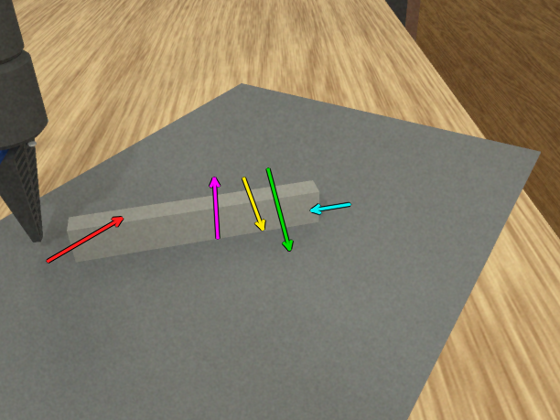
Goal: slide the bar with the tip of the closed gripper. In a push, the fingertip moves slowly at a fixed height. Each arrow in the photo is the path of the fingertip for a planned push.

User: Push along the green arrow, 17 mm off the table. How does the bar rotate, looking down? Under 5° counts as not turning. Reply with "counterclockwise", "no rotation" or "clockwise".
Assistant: clockwise

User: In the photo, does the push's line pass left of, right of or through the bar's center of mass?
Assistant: Right of it

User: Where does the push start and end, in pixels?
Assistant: From [268, 169] to [289, 249]
